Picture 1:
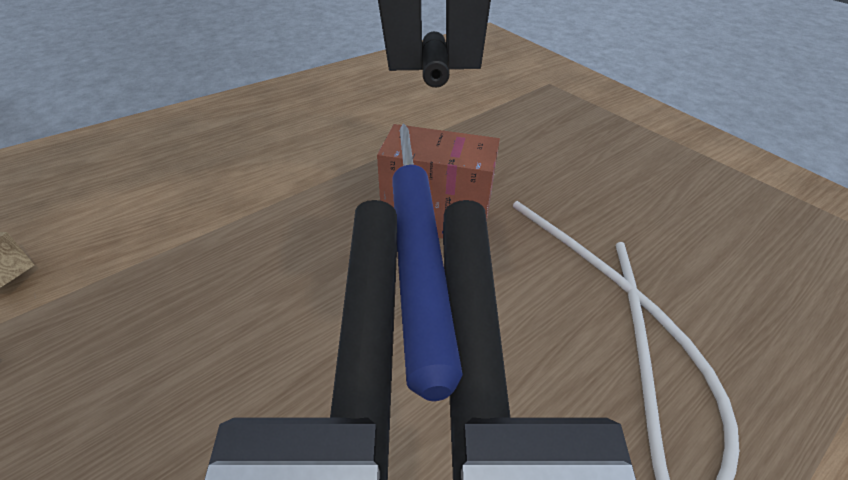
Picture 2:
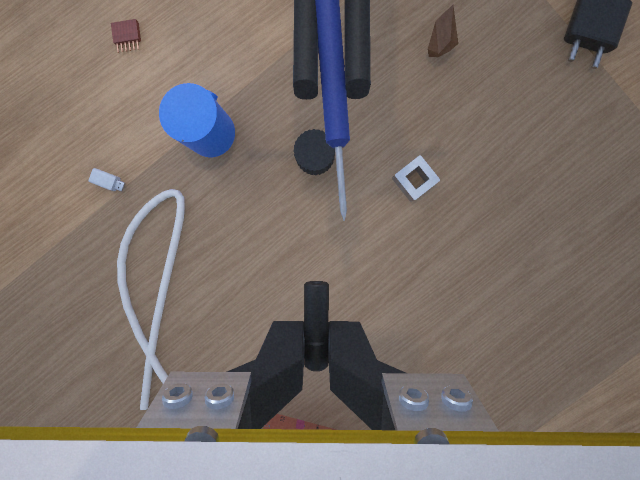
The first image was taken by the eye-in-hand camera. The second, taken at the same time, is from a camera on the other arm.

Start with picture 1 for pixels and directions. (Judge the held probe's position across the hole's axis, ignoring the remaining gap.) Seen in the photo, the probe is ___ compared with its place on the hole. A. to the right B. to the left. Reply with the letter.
B
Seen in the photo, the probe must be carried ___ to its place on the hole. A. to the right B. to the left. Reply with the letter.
A
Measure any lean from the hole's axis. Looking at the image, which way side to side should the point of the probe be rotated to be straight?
Right
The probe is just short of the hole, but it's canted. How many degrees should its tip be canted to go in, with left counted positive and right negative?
-5°
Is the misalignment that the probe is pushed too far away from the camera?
Yes
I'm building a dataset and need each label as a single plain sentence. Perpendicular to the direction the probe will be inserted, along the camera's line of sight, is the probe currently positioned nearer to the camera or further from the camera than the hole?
It is positioned further from the camera.
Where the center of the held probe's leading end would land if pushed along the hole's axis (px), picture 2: (343, 280)
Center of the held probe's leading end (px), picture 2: (344, 220)
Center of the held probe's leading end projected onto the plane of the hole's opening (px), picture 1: (405, 92)
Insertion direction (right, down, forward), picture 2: [0.00, 1.00, 0.06]
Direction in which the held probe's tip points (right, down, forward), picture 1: [-0.09, -0.65, 0.75]
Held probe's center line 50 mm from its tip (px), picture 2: (330, 41)
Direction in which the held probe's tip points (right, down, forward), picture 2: [0.08, 0.99, 0.06]
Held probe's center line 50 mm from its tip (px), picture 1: (423, 287)
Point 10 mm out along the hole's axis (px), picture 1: (437, 92)
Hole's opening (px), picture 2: (316, 282)
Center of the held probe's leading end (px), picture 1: (403, 124)
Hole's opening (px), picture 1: (436, 75)
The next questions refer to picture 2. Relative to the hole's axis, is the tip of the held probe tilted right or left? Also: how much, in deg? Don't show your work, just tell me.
Right, 5°
